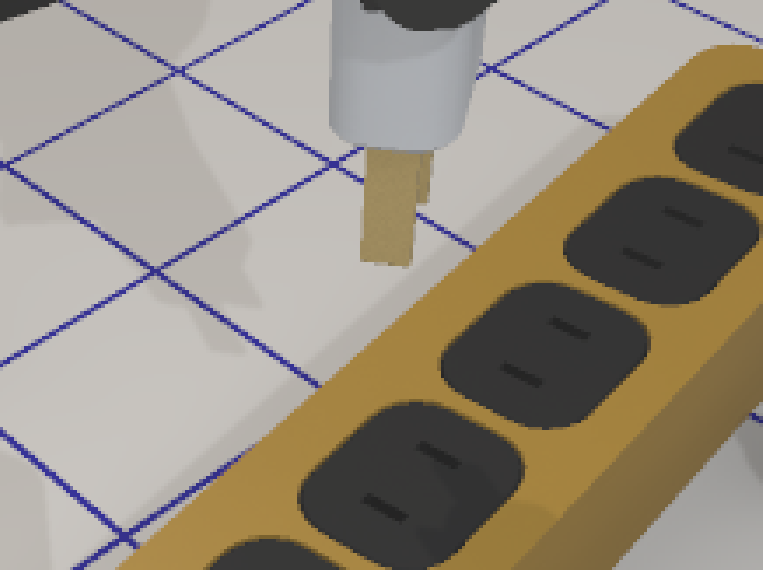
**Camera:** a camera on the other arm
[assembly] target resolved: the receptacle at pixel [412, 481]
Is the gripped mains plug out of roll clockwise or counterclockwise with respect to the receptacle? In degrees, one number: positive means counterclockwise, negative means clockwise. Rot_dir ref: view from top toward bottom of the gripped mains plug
26

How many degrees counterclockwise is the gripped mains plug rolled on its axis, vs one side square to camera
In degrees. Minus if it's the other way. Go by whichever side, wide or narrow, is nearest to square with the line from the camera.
-7

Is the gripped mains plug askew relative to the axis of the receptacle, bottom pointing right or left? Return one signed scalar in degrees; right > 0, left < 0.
0

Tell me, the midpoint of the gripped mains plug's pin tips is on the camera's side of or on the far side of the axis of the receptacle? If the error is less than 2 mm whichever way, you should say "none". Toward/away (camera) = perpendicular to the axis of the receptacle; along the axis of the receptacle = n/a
far side
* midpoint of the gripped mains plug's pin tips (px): [395, 231]
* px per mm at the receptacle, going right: 7.3
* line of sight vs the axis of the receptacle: 44°

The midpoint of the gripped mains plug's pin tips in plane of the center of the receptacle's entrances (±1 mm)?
no
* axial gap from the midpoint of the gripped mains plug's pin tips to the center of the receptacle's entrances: 30 mm
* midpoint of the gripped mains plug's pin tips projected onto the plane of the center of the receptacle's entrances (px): [381, 404]
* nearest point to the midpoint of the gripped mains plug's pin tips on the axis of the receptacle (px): [430, 309]
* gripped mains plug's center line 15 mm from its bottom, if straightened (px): [403, 124]
